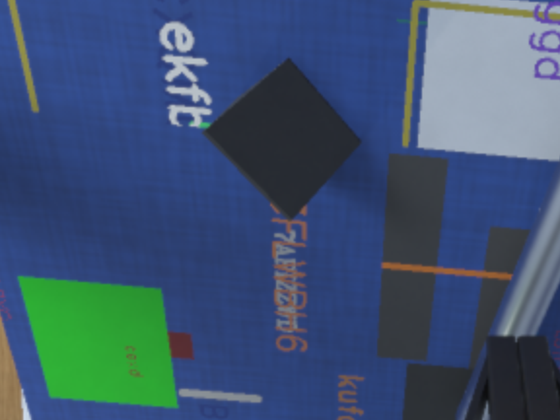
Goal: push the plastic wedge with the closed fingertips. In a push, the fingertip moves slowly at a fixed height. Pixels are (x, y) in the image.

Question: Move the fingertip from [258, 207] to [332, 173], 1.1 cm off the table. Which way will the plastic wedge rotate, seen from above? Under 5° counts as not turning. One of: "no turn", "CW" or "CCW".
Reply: CCW
